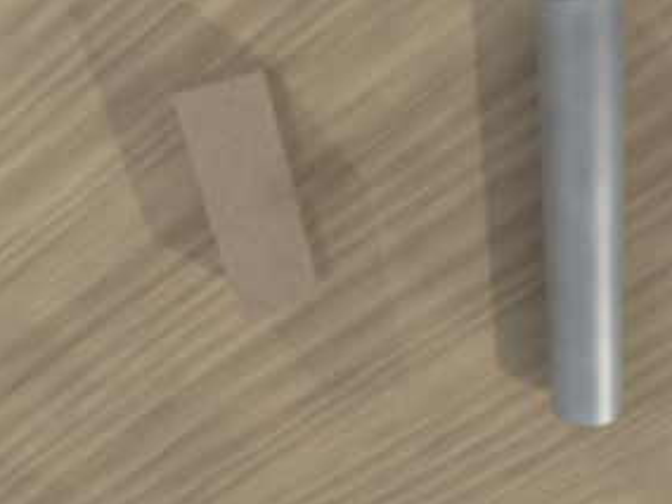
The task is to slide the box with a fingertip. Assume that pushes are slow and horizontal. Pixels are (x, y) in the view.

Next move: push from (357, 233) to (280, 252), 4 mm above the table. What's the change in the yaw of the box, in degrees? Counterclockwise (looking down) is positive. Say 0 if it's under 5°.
-26
